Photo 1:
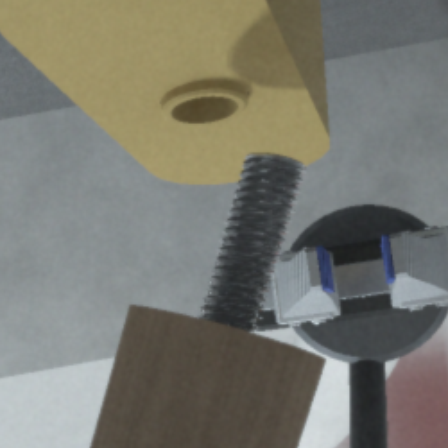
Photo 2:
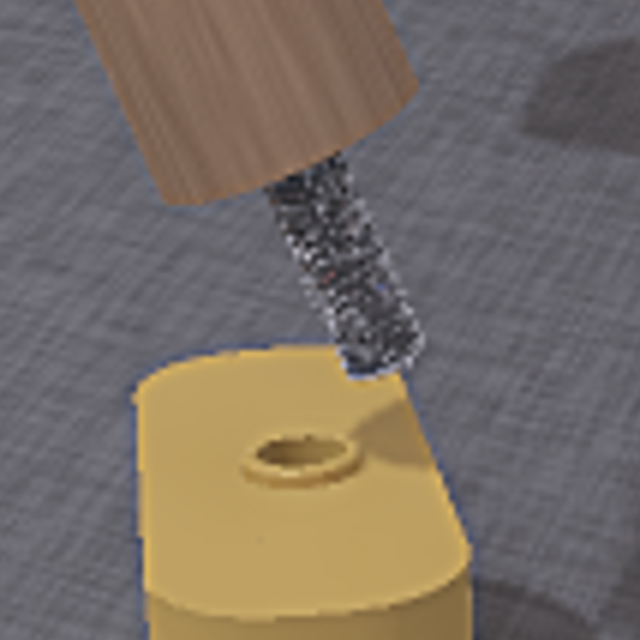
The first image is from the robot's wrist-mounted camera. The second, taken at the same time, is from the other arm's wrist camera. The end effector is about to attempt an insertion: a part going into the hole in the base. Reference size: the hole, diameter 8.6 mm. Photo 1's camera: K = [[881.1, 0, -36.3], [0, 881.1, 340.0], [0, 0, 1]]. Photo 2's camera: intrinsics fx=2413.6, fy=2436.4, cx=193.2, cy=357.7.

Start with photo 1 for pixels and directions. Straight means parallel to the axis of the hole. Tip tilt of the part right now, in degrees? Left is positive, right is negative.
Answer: -19°

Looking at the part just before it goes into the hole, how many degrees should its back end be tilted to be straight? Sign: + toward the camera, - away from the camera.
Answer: +5°

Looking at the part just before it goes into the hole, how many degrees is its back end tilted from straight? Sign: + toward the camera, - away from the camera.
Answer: -5°

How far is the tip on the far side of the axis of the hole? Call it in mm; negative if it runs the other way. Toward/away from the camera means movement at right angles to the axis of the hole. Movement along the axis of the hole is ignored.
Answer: 0
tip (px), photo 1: [276, 161]
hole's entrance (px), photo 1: [204, 110]
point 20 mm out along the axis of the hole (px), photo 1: [211, 257]
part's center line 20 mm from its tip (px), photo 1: [230, 312]
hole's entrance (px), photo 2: [300, 451]
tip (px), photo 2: [387, 362]
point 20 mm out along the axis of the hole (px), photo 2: [285, 241]
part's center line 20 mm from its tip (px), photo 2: [300, 166]
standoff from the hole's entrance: 8 mm
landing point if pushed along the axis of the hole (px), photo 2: [392, 448]
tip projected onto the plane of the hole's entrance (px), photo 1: [272, 100]
